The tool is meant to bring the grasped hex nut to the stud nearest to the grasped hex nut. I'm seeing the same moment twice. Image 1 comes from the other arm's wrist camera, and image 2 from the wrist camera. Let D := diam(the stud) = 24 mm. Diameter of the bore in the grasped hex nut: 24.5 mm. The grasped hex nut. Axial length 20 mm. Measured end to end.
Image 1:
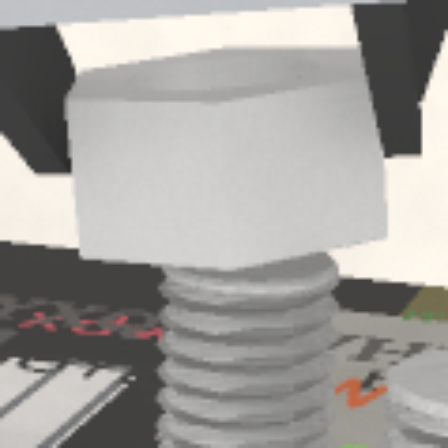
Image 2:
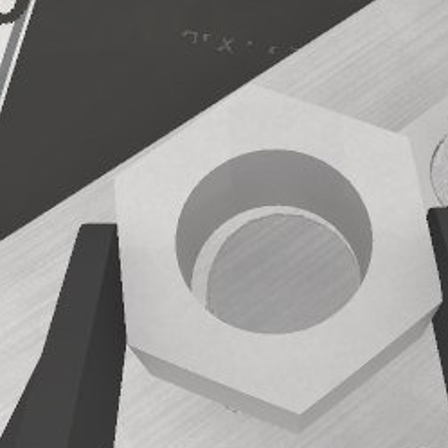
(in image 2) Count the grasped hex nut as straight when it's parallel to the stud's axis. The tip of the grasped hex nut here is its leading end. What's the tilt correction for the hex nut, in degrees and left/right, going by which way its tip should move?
5° left
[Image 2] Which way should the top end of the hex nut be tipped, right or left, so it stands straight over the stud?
It should be tipped right.
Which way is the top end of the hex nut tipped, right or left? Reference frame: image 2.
It's tipped left.
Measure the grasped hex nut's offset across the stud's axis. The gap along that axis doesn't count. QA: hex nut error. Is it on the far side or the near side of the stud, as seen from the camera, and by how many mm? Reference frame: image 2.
Near side, 2 mm
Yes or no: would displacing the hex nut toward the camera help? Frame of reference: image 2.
No
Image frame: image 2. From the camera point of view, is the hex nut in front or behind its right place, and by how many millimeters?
In front, 2 mm
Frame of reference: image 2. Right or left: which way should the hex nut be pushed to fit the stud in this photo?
It should be pushed to the right.
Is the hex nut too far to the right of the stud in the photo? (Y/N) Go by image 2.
N
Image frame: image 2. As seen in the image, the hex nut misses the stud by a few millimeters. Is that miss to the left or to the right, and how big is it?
To the left, 1 mm
